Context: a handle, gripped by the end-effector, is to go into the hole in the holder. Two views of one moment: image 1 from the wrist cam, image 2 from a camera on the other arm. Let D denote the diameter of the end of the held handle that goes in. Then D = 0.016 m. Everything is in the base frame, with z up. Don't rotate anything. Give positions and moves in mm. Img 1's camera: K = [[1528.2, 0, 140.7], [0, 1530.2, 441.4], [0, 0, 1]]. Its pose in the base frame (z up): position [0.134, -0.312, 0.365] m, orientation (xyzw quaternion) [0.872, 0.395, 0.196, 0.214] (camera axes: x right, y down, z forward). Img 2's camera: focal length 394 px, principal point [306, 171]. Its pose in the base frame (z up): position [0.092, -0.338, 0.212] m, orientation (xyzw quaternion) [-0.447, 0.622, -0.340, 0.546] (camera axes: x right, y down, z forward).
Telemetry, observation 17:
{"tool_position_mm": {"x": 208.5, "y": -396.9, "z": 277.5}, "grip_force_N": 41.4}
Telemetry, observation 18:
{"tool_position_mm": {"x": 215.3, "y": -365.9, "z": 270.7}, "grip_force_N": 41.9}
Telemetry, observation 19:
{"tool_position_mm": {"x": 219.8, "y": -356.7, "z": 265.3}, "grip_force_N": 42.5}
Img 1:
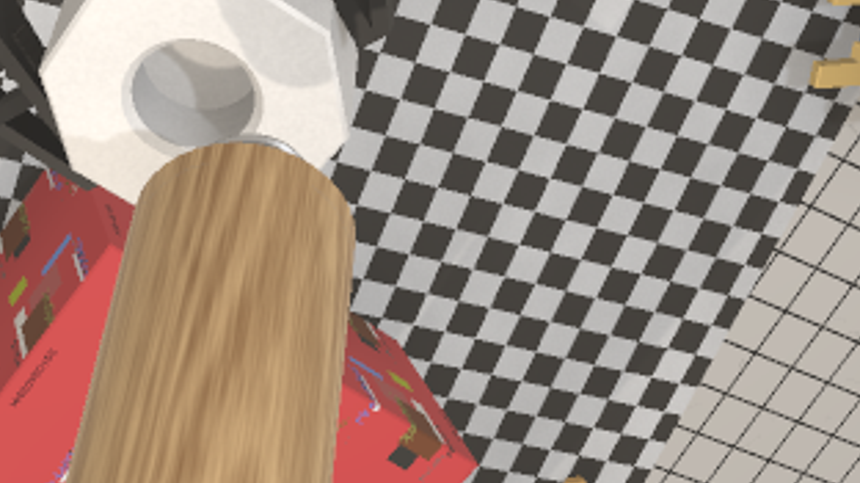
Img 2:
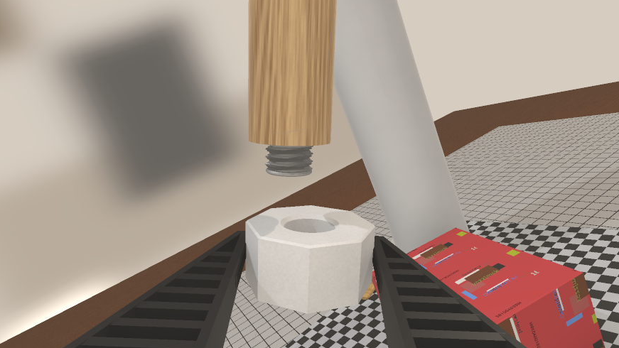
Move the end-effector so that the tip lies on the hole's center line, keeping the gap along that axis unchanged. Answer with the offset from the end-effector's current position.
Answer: {"x": -6.5, "y": -6.7, "z": -3.0}
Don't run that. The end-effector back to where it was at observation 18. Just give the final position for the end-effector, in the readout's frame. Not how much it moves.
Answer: {"x": 215.3, "y": -365.9, "z": 270.7}
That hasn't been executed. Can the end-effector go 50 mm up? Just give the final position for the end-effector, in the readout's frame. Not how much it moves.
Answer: {"x": 219.8, "y": -356.7, "z": 315.3}
